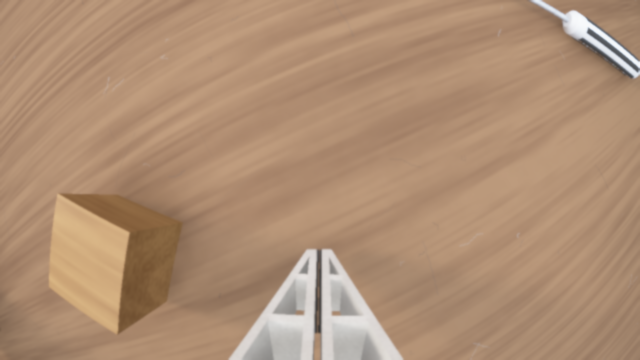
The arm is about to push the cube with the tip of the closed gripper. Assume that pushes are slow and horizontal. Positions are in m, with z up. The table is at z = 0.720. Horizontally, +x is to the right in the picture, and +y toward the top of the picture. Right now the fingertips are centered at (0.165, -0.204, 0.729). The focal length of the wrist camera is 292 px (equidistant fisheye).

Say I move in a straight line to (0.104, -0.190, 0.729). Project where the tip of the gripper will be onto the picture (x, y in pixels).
(146, 209)

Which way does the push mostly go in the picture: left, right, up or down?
left

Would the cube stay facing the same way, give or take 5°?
No.

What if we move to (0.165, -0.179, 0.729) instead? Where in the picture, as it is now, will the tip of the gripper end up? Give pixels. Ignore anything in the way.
(319, 178)

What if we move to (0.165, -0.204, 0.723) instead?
(319, 254)

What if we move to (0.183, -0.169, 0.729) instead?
(375, 145)
